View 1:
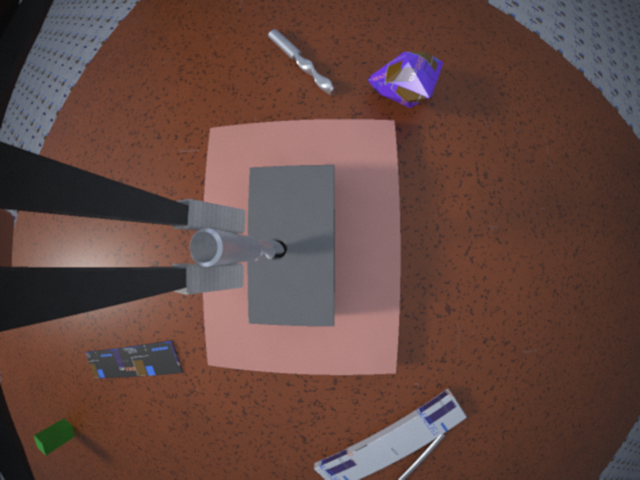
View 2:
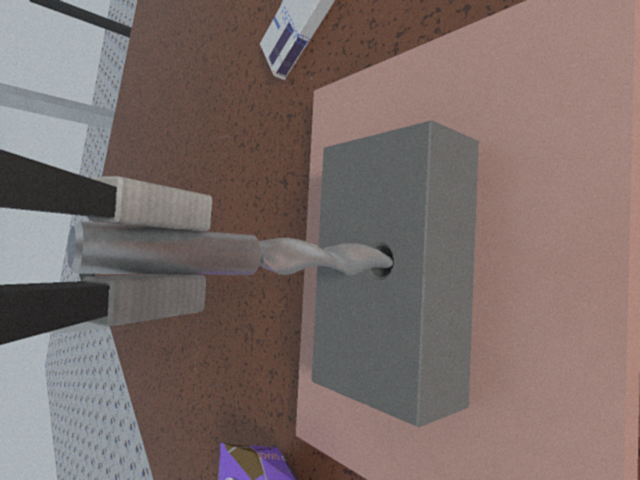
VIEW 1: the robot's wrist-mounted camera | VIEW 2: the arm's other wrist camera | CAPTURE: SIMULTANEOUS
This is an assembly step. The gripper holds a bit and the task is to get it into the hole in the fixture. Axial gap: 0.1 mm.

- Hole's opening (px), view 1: [277, 249]
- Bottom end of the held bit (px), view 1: [275, 249]
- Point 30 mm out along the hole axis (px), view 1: [262, 248]
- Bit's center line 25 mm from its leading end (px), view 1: [263, 249]
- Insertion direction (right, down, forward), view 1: [0.06, 0.04, 1.00]
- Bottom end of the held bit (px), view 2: [381, 260]
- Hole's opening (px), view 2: [378, 261]
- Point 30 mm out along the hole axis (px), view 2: [302, 257]
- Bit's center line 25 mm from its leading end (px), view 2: [319, 258]
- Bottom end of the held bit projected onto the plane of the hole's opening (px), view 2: [381, 260]
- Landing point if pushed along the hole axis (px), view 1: [275, 249]
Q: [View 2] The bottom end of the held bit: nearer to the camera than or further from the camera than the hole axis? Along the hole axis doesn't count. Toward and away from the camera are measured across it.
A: Nearer
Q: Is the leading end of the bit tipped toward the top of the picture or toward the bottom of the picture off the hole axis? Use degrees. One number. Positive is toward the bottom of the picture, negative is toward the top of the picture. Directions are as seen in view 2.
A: 0
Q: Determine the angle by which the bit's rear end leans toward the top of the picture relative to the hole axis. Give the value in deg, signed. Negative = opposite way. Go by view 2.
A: 0
